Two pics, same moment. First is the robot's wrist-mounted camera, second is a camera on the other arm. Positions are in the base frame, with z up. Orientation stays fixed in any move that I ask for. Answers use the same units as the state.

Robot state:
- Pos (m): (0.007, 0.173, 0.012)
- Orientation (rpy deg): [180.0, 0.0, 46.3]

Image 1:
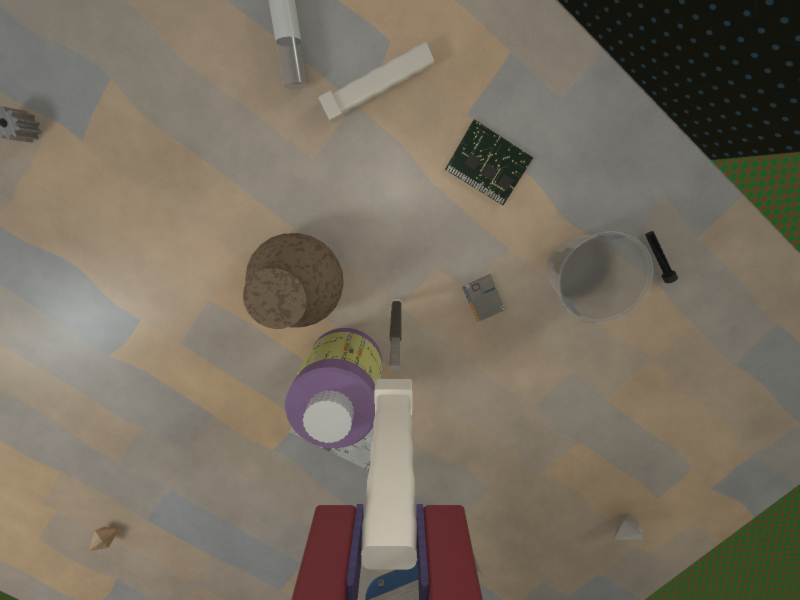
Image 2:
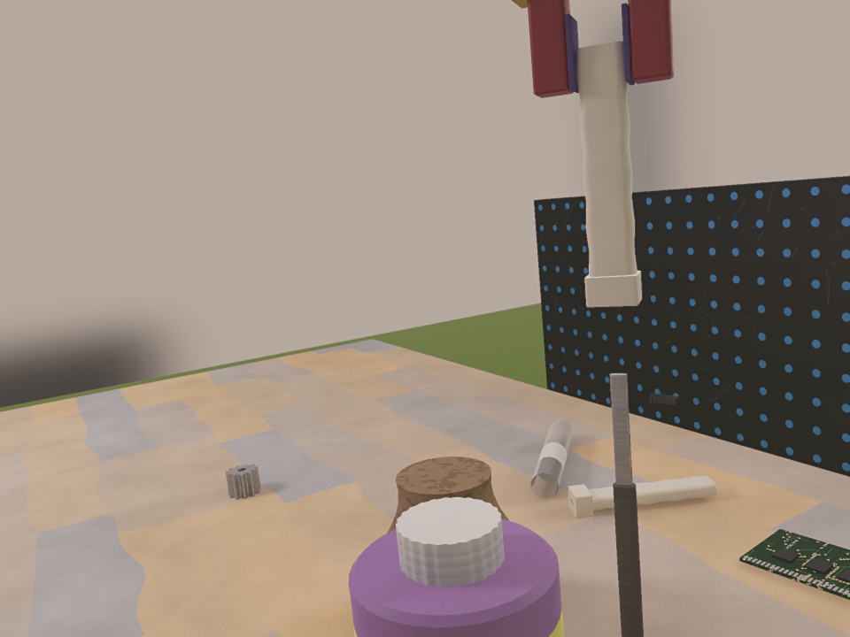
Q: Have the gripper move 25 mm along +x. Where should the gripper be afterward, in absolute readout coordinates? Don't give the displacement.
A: (0.032, 0.173, 0.012)
